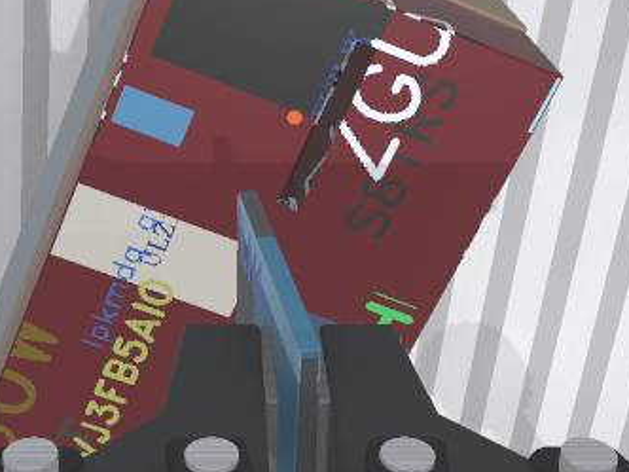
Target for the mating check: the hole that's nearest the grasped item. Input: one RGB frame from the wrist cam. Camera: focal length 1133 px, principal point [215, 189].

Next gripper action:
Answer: Tilt the grasped item's rear end 8.7° left and 5.6° towards the camera, pivoting on its leading end. Turn it 22.2° clockwise, as seen from its rear end. Shift the grasped item 12.8 mm right and 10.0 mm towards the camera. Then slide it straight in.
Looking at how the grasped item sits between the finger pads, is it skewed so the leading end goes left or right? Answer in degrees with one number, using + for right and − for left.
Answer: -9.4
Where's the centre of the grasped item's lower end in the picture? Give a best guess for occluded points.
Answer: [244, 276]
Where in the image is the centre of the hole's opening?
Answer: [325, 128]
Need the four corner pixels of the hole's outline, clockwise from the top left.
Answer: [353, 39], [377, 49], [298, 211], [276, 203]
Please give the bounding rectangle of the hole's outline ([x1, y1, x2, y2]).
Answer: [276, 39, 377, 211]
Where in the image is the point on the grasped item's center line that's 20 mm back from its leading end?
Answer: [279, 375]
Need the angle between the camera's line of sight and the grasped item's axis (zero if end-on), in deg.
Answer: 34.2
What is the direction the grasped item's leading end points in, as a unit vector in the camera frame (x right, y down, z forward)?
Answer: [-0.16, -0.47, 0.87]
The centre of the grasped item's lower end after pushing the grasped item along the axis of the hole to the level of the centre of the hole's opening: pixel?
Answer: [241, 207]
